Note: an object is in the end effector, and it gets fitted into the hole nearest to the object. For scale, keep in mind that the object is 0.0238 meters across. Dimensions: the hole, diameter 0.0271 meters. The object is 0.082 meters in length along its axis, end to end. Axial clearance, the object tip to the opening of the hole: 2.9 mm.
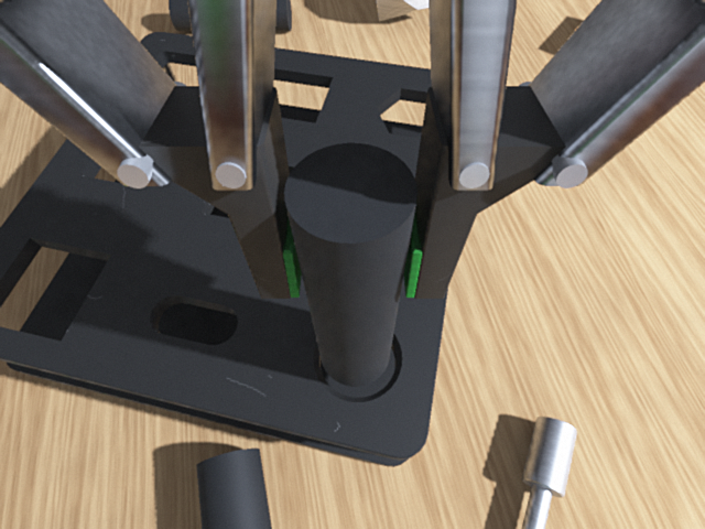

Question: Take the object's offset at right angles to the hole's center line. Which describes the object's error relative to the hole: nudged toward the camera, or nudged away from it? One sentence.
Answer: It's nudged away from the camera.

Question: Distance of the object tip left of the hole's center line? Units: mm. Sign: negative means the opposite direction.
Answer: +0.9

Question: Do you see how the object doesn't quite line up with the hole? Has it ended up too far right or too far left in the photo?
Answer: It's ended up too far left.

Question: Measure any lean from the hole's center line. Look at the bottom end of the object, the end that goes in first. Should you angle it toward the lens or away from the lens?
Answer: away

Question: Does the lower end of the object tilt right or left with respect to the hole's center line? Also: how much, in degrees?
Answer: 0 degrees
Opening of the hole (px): (357, 356)
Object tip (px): (355, 352)
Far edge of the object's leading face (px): (354, 320)
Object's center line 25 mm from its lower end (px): (354, 321)
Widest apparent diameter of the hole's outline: 77 px
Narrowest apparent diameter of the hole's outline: 76 px
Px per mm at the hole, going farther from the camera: 2.8
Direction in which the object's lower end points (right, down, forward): [0.01, 0.53, 0.85]
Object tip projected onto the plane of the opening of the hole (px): (355, 354)
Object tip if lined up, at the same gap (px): (357, 354)
